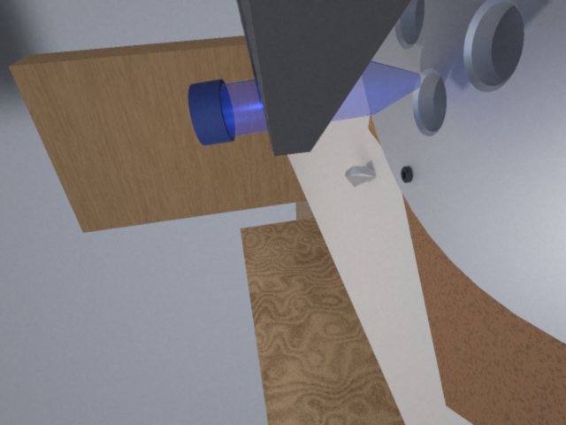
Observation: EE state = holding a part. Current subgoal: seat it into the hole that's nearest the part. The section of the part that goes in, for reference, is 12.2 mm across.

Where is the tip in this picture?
(419, 80)
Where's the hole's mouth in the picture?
(428, 103)
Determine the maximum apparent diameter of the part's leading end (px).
14 px
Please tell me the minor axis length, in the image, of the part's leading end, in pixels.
4 px
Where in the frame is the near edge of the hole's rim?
(444, 102)
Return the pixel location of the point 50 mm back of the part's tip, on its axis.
(207, 114)
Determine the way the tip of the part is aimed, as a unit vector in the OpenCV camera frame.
[0.99, -0.13, -0.09]
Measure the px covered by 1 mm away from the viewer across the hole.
2.2
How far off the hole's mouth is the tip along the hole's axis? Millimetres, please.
2 mm
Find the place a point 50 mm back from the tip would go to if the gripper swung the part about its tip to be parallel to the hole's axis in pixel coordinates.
(199, 104)
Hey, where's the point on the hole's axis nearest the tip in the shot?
(420, 104)
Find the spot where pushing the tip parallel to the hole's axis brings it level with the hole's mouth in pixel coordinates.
(427, 79)
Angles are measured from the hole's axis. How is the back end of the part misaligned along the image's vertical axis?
Tilted down
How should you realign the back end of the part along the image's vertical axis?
Tilt it up
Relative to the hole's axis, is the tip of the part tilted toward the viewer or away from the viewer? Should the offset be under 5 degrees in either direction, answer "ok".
Toward
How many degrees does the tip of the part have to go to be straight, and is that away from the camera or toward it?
12°, away from the camera
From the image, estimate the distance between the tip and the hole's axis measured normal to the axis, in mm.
5 mm
